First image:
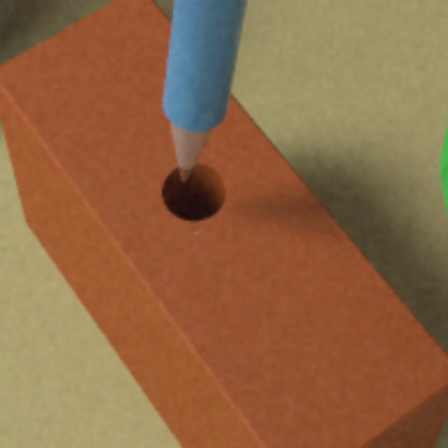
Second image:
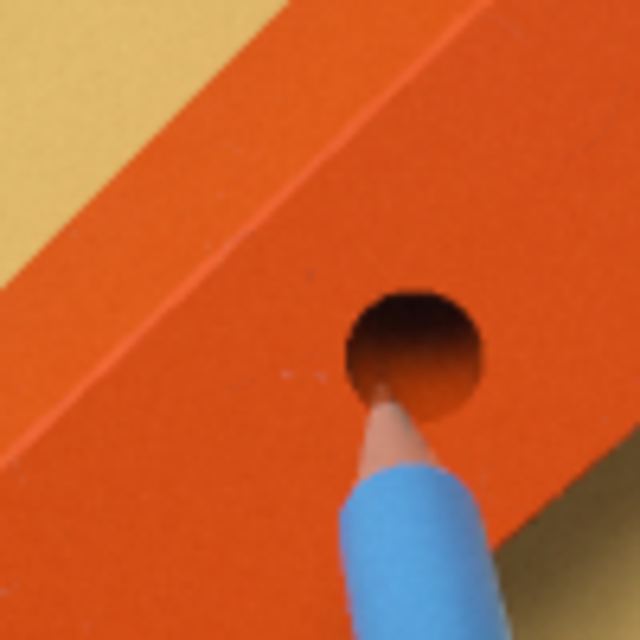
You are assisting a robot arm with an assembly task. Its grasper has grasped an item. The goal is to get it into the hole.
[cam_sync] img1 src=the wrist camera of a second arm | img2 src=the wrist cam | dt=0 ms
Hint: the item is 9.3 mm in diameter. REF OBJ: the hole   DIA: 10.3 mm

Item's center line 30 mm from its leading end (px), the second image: (426, 608)
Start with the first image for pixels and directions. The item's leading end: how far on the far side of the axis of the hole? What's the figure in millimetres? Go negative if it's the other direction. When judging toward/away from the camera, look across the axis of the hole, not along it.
-2
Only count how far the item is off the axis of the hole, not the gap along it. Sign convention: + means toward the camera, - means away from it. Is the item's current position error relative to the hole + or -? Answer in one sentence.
The error is +.
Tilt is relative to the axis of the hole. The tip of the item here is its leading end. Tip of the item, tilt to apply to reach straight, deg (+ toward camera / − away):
-4°
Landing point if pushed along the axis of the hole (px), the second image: (380, 344)
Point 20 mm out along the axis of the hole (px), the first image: (192, 129)
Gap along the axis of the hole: 9 mm
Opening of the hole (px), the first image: (194, 192)
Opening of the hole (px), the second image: (414, 358)
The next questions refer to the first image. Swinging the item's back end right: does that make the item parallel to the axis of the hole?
No
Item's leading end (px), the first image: (184, 179)
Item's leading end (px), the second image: (381, 389)
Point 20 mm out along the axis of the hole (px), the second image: (421, 465)
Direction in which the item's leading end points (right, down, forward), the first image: [-0.09, 0.60, 0.79]
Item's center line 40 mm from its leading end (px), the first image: (208, 18)
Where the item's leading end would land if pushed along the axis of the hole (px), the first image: (185, 205)
